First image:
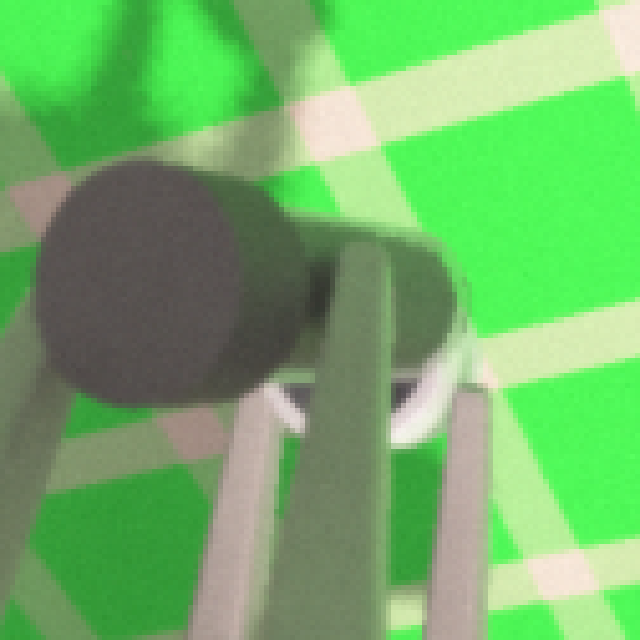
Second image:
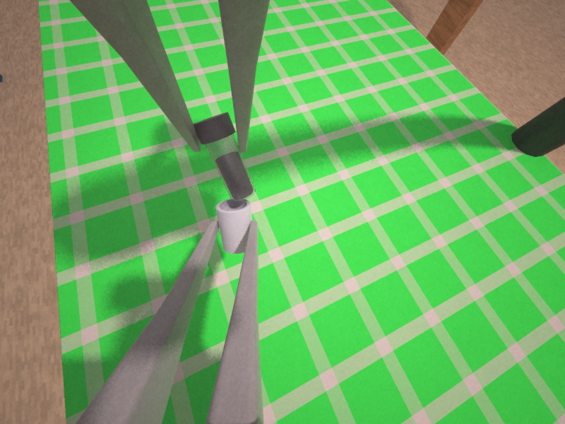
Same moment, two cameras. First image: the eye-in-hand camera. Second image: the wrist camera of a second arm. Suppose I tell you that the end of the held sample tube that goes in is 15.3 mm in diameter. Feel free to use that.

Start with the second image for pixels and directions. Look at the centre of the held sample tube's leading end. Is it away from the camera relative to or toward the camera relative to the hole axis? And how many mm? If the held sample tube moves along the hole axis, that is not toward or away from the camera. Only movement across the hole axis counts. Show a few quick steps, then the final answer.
The second image: tip at [243, 195], hole at [233, 204]
The first image: tip at [404, 304], hole at [349, 351]
Let g be the gap along the axis, d the offset away from the second image's camera, and s the offset to the right in the second image
s ≈ 6.6 mm
In the second image it looks 4.5 mm out along the axis: 0.92 g + 0.4 d - 0.01 s = 4.5
In the first image it looks -5.8 mm across the axis (down is positive): -0.95 d - 0.32 s = -5.8
Solving: g = 3.3 mm, d = 3.9 mm
=> Away, 3.9 mm
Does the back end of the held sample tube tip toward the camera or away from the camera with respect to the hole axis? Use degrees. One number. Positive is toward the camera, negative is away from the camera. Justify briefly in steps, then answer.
If it were straight, the held sample tube would be seen about 68° from end-on
It's seen about 68° from end-on
Its back end leans 68 - 68 = 0°
=> 0
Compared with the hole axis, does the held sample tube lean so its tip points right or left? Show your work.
Tip at [243, 195]
30 mm back along its center line: [222, 145]
If it were straight, that would be at [238, 142]
The difference has a component of 16.3 px left
At about 1.97 px/mm, that's 16.3 / 1.97 = 8.3 mm
Its back end leans asin(8.3 / 30) = 16° that way, so its tip points right
=> Right
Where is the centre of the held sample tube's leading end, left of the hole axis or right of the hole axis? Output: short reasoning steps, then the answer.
Tip at [243, 195], hole at [233, 204]
Gap along the axis ≈ 3.3 mm
Pushed straight in, it lands at [244, 200]
Its miss has a component of 11.6 px right
Scale that way ≈ 1.75 px/mm
Offset = 11.6 / 1.75 = 6.6 mm
=> Right
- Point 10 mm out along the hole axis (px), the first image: [325, 345]
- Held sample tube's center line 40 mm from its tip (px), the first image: [163, 285]
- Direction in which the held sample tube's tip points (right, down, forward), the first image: [0.37, 0.10, 0.92]
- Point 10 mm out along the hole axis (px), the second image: [231, 188]
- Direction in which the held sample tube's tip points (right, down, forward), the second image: [0.28, 0.82, 0.51]
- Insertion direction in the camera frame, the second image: [0.02, 0.89, 0.45]
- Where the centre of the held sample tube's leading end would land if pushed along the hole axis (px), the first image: [410, 306]
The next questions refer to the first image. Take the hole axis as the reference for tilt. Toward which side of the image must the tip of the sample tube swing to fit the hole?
Left
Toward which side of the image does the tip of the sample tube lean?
Right
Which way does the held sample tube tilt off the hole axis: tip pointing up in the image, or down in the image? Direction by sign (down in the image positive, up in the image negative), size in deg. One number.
-3
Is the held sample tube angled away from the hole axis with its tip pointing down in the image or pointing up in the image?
Up
